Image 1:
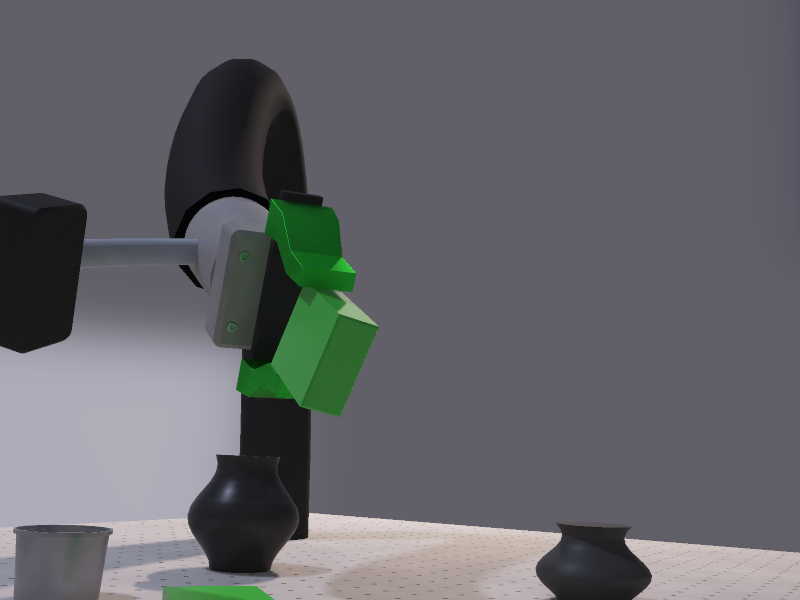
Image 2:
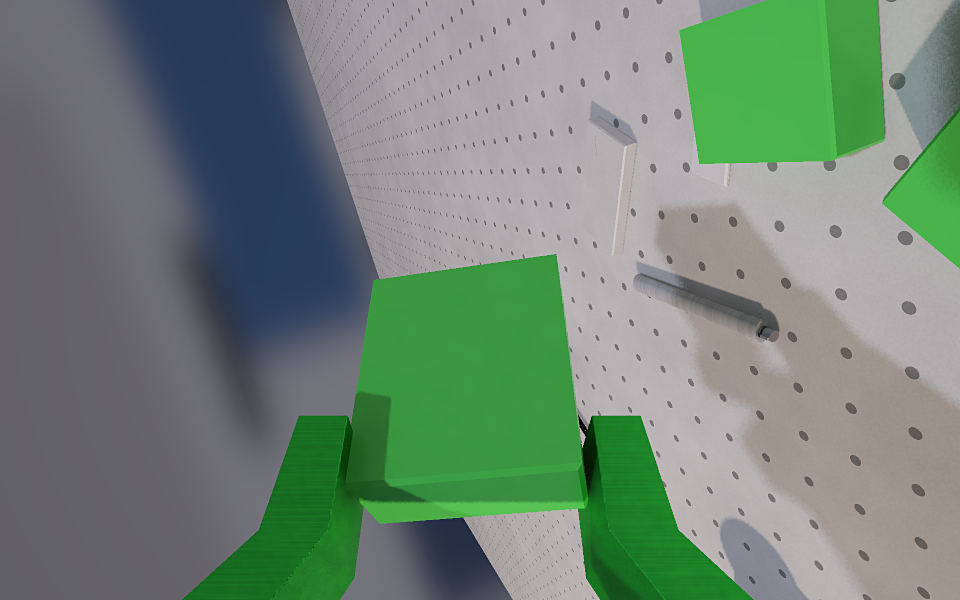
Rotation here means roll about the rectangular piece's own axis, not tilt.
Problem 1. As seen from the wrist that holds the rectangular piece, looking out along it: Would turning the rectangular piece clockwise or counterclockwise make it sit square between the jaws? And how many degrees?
Clockwise, 11.7°

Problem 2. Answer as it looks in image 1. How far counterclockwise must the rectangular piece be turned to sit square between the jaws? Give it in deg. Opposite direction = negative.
11.7

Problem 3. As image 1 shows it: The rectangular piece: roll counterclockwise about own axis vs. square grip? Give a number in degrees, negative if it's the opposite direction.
-11.7

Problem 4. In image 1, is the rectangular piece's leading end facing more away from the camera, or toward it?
Toward
